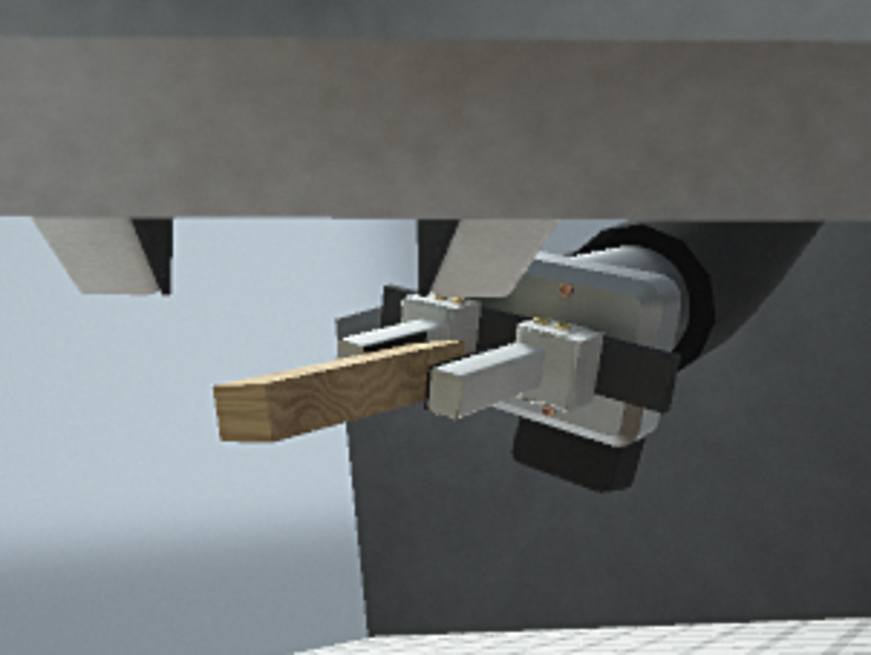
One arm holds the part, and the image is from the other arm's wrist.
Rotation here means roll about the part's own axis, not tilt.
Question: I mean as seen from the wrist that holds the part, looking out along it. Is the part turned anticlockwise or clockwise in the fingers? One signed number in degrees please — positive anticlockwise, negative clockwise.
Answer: -17.1
